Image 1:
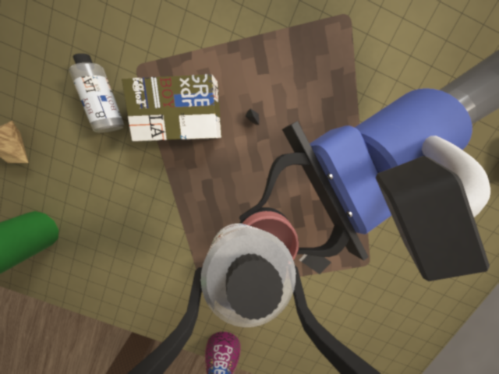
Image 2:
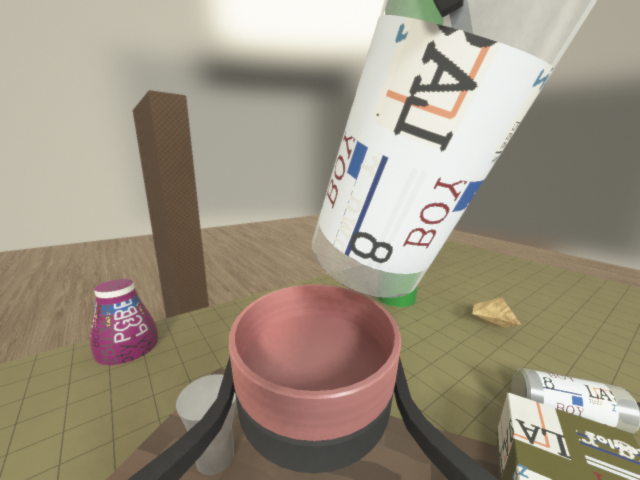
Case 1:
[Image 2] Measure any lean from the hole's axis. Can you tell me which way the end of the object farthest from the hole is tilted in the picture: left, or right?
Right
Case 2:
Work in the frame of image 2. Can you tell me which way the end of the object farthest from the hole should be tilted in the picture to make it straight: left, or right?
Left
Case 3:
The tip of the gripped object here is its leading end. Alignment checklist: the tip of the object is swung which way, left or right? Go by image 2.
left
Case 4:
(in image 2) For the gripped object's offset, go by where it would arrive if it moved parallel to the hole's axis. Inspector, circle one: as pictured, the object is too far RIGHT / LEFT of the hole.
Right
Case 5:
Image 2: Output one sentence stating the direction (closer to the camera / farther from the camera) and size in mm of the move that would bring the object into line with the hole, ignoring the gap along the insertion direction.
Move it 18 mm closer to the camera.
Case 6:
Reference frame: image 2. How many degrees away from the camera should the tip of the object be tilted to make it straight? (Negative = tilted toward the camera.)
-12.0°
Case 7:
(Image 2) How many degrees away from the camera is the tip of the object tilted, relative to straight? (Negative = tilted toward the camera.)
12.0°
